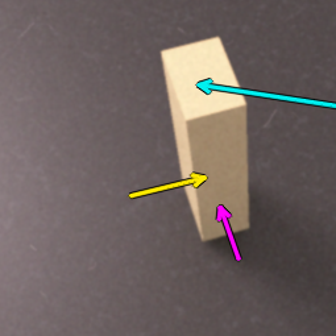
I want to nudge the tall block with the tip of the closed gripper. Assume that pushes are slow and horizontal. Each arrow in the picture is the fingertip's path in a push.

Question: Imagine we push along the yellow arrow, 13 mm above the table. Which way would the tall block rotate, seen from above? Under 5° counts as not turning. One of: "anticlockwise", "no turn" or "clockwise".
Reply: clockwise
